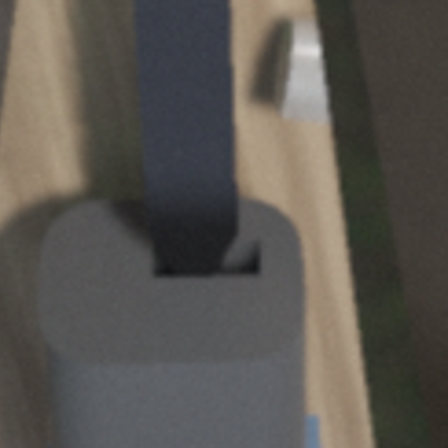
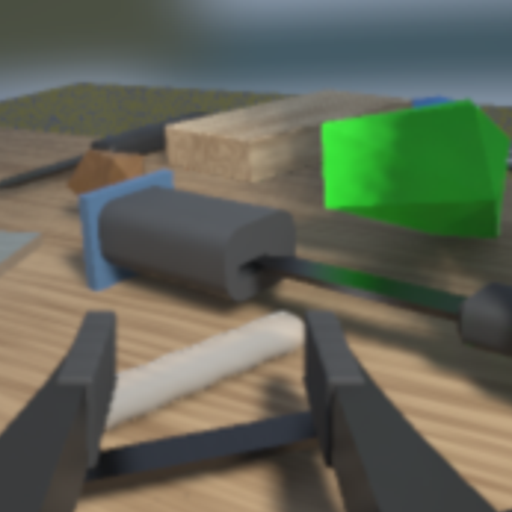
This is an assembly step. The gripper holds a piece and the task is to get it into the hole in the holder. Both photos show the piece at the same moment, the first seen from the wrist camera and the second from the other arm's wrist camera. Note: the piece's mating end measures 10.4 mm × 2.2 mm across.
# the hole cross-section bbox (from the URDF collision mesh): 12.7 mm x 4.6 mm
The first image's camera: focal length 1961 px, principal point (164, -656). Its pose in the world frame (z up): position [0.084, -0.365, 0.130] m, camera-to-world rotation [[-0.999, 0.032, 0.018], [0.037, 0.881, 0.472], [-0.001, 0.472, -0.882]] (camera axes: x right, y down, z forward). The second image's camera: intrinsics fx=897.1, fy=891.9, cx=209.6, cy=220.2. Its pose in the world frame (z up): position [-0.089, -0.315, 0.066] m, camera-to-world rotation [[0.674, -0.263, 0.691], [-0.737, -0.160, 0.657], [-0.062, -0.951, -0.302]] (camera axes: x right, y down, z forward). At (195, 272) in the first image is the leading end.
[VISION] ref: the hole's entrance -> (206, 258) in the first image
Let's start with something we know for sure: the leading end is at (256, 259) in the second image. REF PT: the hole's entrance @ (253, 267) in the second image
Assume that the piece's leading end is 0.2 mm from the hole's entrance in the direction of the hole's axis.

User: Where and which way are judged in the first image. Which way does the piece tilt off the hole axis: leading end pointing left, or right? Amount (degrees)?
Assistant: 0°
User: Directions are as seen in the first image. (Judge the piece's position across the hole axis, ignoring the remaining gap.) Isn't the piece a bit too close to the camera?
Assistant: Yes
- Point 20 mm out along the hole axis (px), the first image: (201, 139)
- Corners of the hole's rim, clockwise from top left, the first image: (152, 242), (259, 240), (261, 274), (151, 277)
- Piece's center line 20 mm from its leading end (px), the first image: (190, 153)
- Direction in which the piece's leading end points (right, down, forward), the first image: [0.04, 0.88, 0.47]
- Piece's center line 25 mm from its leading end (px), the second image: (331, 277)
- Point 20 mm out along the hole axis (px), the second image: (312, 281)
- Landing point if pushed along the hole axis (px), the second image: (255, 259)
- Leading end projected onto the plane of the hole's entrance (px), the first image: (195, 273)
